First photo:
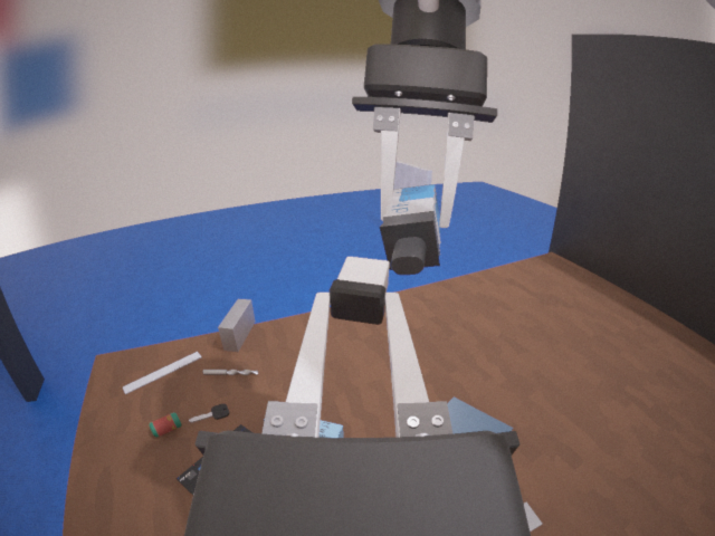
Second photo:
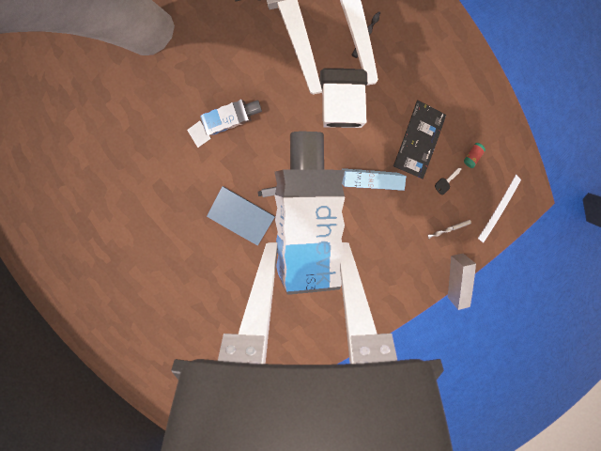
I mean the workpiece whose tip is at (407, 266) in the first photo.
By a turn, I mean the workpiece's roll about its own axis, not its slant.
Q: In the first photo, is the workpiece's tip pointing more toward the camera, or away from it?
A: toward
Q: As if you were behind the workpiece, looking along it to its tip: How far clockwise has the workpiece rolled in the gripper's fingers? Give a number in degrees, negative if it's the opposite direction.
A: 14
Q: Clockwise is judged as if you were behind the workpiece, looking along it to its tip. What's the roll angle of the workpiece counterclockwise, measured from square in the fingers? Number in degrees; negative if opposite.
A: -14
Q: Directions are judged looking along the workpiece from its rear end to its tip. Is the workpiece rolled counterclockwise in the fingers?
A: no
